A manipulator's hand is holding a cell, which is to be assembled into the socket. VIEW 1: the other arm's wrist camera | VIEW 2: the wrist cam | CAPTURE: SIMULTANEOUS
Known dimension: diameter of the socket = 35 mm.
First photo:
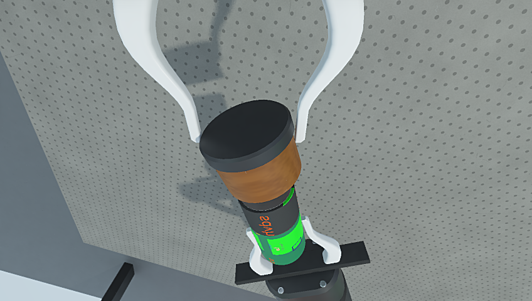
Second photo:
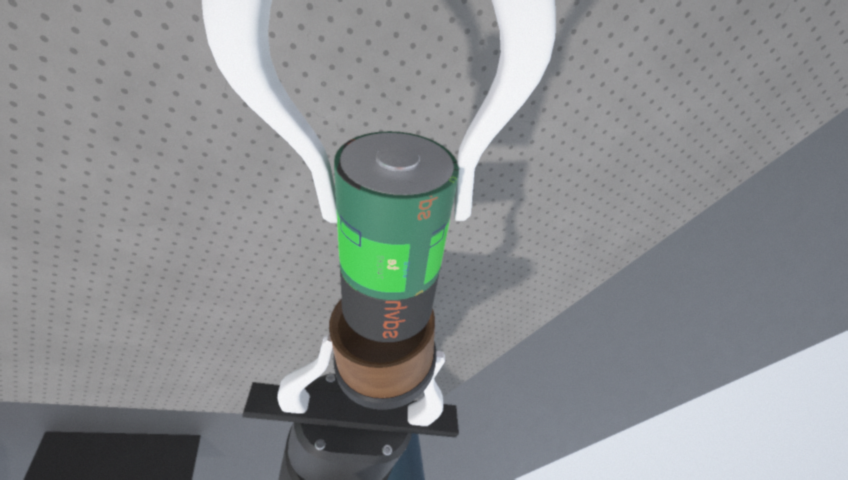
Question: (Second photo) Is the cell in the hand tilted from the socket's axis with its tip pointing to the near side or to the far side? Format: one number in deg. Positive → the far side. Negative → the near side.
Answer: 1
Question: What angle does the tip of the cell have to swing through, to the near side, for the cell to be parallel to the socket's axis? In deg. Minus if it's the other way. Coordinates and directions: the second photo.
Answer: 1
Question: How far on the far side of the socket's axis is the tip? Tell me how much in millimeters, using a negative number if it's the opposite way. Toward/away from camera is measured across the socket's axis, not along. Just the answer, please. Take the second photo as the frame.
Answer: -2
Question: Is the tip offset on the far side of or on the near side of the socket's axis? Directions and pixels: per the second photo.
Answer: Near side
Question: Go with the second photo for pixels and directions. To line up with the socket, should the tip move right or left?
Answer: Left
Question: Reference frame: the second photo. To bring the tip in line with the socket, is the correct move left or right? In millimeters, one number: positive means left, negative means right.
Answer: 2
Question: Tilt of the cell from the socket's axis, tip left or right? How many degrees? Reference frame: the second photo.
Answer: Left, 5 degrees
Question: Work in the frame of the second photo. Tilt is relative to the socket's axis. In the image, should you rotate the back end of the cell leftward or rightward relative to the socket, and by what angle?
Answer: Leftward, 5°
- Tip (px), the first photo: (265, 188)
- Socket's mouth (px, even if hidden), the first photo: (263, 170)
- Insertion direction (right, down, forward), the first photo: [-0.29, -0.72, -0.64]
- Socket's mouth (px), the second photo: (382, 319)
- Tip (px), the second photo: (387, 303)
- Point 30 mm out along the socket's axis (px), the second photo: (377, 266)
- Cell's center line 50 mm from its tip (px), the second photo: (395, 194)
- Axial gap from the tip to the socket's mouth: 12 mm
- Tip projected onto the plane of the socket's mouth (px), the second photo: (389, 323)
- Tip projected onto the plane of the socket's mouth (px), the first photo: (258, 173)
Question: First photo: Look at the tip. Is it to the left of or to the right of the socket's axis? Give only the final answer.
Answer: Left
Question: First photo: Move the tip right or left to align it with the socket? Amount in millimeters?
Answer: Right, 3 mm
